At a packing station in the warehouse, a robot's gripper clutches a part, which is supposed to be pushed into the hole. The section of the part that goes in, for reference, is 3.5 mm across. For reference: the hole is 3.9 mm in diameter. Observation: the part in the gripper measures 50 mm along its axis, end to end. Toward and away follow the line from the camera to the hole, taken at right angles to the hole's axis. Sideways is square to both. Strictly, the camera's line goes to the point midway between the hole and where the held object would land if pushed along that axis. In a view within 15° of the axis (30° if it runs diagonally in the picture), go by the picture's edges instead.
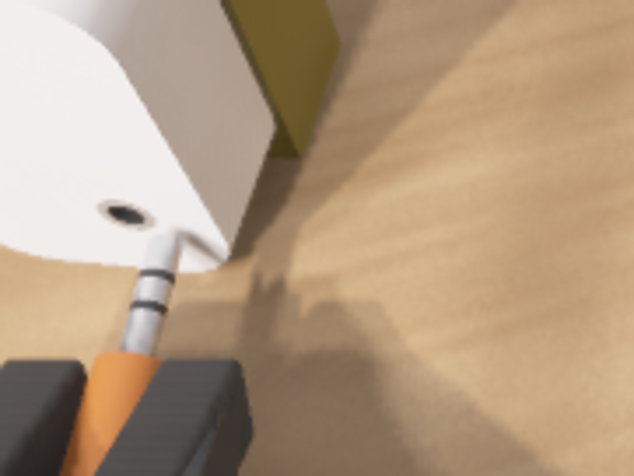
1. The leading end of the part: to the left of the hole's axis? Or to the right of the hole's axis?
Right
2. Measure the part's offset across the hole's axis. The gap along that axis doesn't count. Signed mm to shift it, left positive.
4.7 mm
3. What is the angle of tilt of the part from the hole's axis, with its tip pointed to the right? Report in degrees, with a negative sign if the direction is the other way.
-6
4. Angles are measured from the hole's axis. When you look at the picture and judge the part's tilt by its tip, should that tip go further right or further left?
The tip should go further right.
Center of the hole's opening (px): (126, 215)
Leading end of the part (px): (167, 239)
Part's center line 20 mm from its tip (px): (116, 426)
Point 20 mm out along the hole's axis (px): (48, 397)
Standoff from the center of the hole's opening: 1.7 mm
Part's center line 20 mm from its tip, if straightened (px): (93, 424)
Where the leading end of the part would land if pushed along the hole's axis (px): (173, 225)
